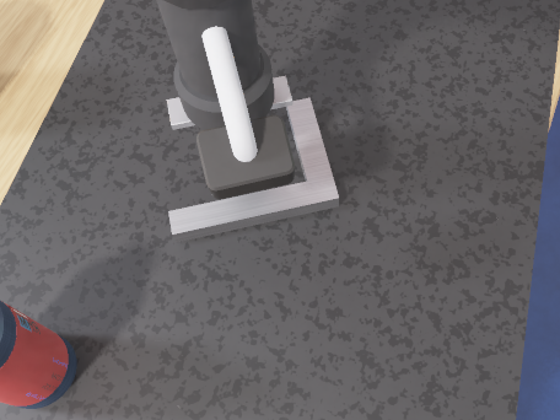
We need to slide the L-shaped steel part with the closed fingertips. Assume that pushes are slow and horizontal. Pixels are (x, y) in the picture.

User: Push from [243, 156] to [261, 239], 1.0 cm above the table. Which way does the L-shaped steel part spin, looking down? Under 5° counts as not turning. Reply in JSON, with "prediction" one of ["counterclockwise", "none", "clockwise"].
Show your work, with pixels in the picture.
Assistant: In the picture, it goes mostly down.
The center of mass is at [275, 183].
The push's line passes left of the center of mass.
Pushing down, left of the center of mass, turns it counterclockwise.
Answer: {"prediction": "counterclockwise"}
